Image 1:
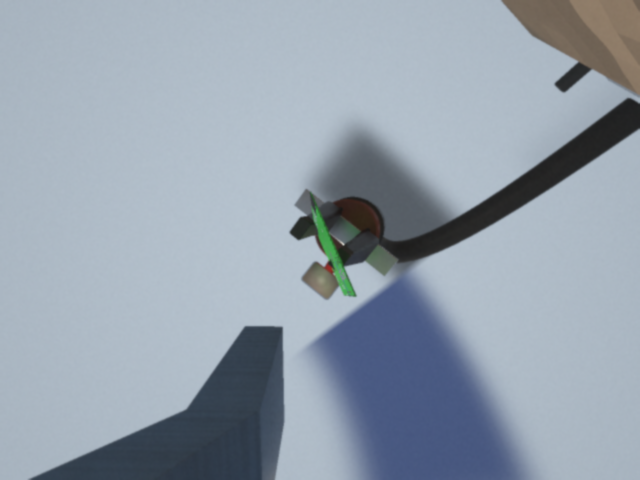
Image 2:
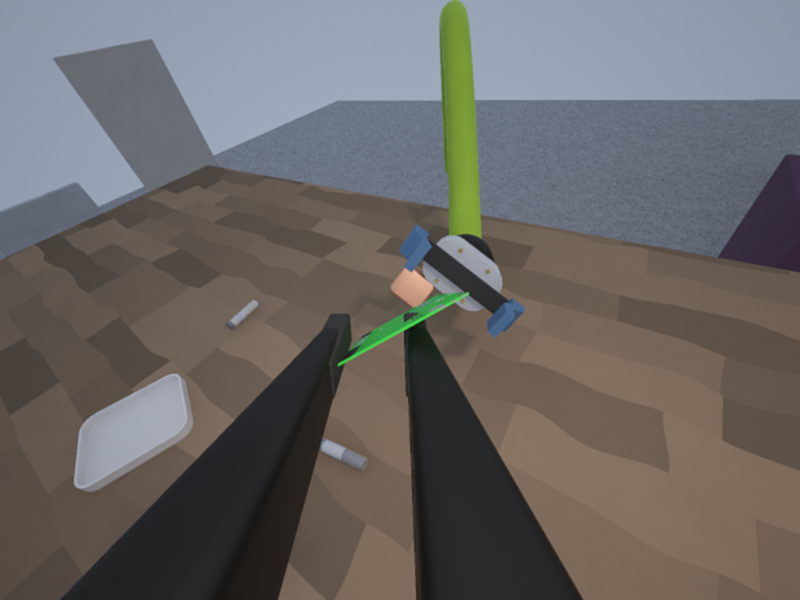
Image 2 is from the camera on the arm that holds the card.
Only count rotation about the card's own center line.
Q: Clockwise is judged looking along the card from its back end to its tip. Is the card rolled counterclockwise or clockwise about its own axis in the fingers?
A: Counterclockwise
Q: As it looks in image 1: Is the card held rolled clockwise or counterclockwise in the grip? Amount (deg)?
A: 28 degrees clockwise
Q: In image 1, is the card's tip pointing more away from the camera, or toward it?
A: Toward
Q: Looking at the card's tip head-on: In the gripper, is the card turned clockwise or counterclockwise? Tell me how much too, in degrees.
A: 28 degrees clockwise
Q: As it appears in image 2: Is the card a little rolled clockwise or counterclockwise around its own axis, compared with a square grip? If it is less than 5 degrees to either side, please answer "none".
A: Counterclockwise
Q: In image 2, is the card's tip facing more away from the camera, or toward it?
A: Away
